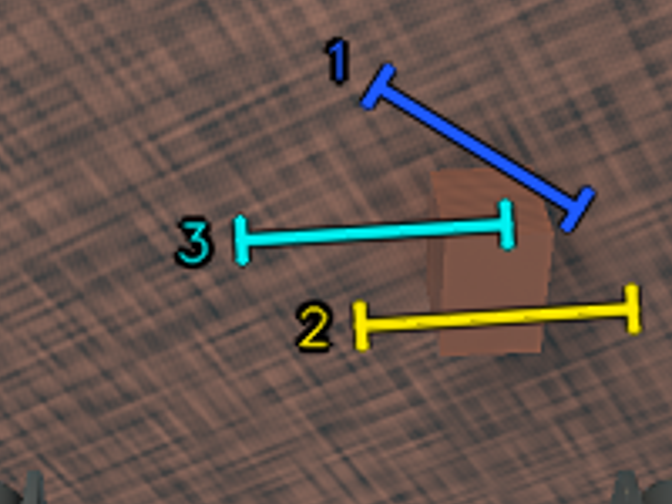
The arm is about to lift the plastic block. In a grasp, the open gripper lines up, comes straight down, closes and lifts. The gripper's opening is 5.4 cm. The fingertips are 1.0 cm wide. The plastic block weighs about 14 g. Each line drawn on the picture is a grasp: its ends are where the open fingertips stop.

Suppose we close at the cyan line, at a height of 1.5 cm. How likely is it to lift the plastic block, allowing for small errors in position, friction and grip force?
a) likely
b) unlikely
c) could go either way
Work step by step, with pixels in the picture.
Open fingertips: (241, 240) and (506, 224)
Way in: a finger hits the plastic block at (550, 251).
Answer: b
